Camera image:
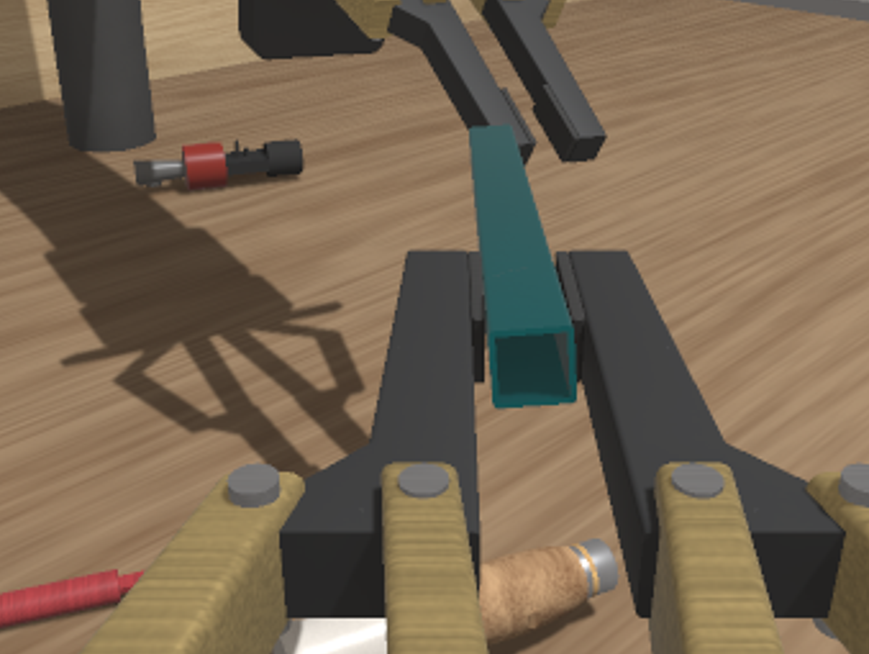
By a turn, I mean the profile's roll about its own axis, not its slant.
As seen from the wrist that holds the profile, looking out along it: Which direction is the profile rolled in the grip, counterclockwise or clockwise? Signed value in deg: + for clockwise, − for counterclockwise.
-5
